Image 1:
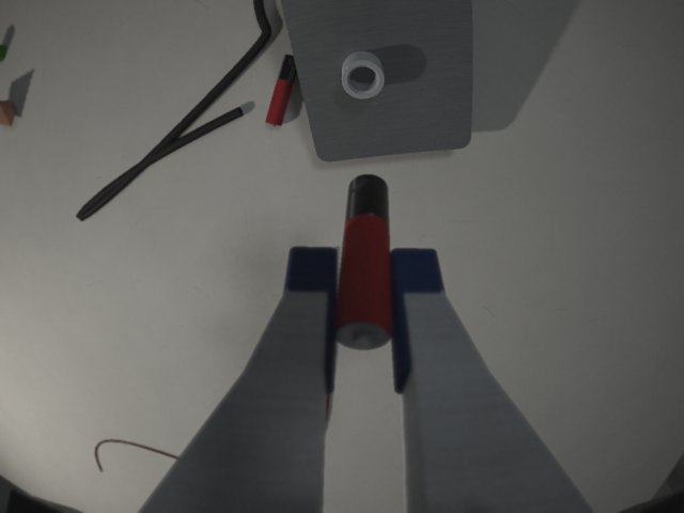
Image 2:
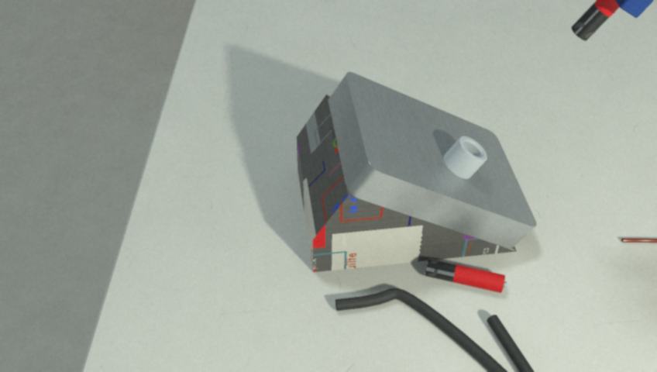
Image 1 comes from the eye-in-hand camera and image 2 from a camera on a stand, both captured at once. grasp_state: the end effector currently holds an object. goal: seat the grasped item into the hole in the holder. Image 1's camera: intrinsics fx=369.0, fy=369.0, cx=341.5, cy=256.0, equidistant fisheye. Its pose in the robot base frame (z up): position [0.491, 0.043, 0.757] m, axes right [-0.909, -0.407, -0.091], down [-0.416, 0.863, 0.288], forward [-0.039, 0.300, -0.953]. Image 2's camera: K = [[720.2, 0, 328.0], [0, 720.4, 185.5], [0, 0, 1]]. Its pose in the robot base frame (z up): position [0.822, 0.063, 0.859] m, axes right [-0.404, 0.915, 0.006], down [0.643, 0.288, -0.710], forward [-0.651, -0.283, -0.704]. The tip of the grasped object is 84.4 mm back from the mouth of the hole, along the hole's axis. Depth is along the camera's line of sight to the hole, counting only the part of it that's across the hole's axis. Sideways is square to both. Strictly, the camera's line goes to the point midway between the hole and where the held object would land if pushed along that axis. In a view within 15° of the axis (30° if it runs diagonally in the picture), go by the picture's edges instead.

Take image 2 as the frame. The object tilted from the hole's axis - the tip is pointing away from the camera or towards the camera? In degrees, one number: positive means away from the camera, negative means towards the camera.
3

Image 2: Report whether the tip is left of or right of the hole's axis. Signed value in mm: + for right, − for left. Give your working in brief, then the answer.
Tip at [578, 34], hole at [473, 148]
Gap along the axis ≈ 84.4 mm
Pushed straight in, it lands at [473, 149]
Its miss has a component of 1.3 px right
Scale that way ≈ 1.78 px/mm
Offset = 1.3 / 1.78 = 0.7 mm
Answer: 0.7
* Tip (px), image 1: [368, 189]
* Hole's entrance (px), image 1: [363, 80]
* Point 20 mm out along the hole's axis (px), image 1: [365, 96]
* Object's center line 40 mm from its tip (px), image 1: [363, 319]
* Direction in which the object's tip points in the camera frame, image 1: [0.07, -0.73, 0.68]
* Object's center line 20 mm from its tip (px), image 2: [608, 3]
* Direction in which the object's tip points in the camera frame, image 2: [-0.51, 0.62, 0.60]
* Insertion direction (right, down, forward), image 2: [-0.51, 0.66, 0.56]
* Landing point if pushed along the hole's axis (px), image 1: [359, 79]

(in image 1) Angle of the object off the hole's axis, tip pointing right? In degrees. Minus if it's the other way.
3
